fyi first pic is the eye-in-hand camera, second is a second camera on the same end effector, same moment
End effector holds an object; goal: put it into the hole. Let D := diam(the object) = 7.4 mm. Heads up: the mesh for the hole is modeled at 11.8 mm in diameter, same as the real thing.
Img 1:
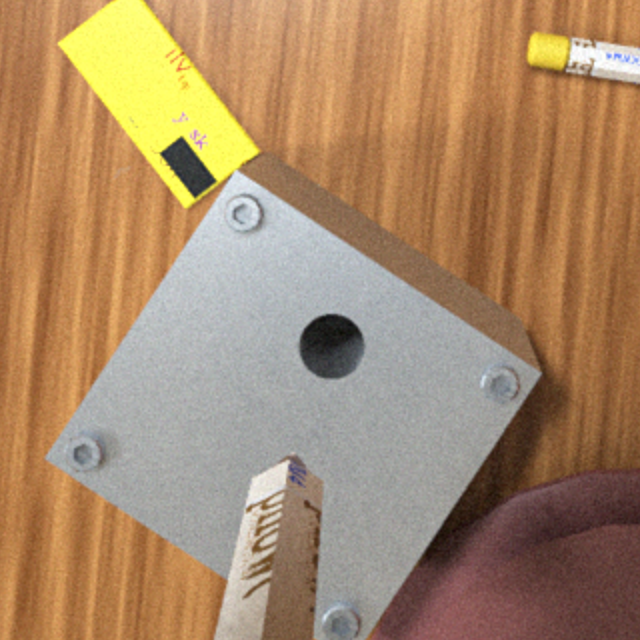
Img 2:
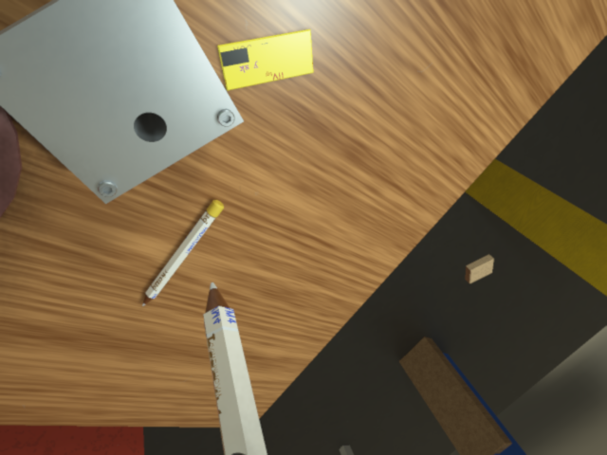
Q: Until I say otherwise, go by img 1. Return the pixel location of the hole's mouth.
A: [331, 346]
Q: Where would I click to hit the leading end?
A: [293, 456]
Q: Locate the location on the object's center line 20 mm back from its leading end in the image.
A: [279, 552]
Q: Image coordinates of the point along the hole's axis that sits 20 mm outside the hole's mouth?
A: [320, 381]
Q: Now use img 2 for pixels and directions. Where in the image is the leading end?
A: [212, 283]
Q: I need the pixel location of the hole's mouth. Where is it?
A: [150, 127]
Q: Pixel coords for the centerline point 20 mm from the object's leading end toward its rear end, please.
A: [226, 355]
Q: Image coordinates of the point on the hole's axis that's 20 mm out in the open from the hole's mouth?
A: [153, 149]
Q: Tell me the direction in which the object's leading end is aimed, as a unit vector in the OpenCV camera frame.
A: [-0.32, -0.62, 0.72]
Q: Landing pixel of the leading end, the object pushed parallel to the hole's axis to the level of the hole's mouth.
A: [177, 146]
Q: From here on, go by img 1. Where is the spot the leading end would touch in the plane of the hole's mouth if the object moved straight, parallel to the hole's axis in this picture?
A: [350, 281]
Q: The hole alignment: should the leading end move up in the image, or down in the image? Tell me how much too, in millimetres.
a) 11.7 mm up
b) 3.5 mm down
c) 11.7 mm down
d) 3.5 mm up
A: c
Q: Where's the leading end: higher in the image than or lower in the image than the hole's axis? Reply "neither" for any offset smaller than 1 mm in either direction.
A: higher
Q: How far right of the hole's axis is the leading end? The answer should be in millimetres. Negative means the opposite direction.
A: 3.3
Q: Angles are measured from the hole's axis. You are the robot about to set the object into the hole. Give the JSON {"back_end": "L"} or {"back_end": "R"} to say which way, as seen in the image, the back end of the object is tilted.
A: {"back_end": "R"}
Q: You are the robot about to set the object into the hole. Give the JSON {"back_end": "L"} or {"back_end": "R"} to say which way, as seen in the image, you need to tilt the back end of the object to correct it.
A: {"back_end": "L"}
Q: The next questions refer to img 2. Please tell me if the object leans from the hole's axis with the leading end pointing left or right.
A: right
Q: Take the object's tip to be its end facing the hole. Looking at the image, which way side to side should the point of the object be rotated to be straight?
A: Left
